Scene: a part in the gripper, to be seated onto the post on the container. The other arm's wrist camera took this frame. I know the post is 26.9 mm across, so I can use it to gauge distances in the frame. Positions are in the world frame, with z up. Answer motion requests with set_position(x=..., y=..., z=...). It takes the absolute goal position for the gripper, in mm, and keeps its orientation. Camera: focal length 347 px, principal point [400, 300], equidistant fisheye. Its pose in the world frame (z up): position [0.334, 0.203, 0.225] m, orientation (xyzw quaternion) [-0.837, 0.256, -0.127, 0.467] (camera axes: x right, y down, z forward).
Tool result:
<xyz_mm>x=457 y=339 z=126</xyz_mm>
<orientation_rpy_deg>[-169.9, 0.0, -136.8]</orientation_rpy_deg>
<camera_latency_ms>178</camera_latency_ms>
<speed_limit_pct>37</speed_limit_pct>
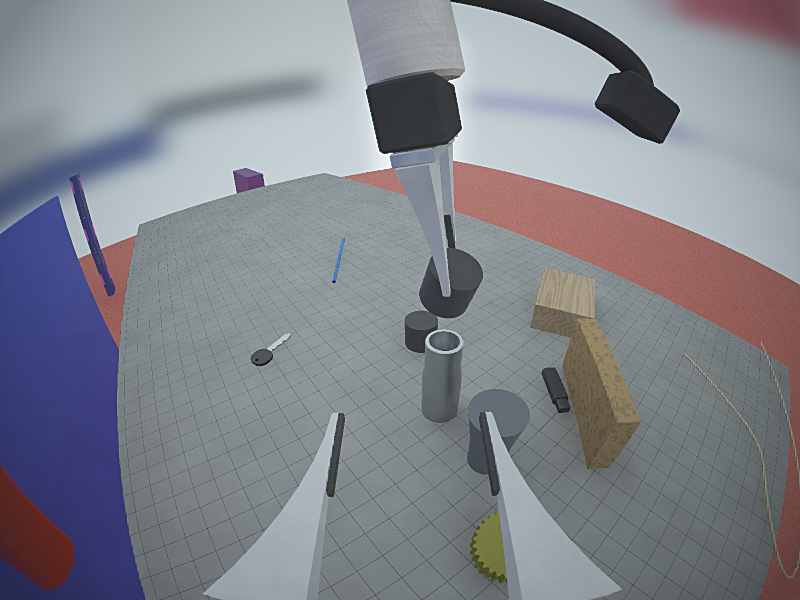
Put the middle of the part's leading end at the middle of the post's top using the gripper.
set_position(x=457, y=336, z=92)
